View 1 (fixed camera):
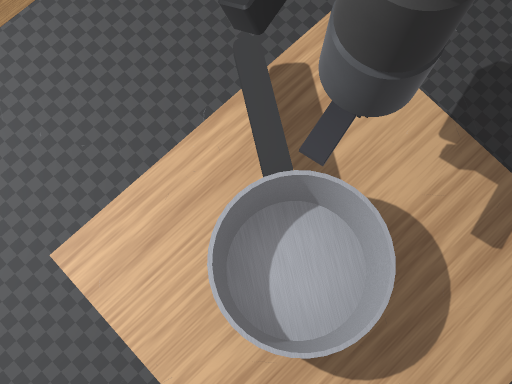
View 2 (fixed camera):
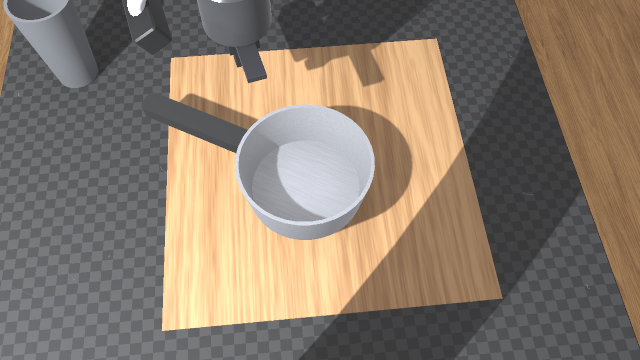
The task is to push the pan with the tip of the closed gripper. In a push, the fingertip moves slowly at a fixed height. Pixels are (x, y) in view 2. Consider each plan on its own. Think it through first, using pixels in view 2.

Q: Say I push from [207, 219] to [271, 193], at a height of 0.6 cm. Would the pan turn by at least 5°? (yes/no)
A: Center of mass: [298, 175]
Looking along the push, its line passes 0.1 cm right of the center of mass.
That leaves almost no lever to turn it.
Answer: no

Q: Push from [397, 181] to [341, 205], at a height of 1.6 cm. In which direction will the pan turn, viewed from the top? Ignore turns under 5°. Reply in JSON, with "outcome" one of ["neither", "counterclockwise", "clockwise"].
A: Center of mass: [298, 175]
Looking along the push, its line passes 4.7 cm left of the center of mass.
Pushing on the left turns it clockwise.
Answer: {"outcome": "clockwise"}
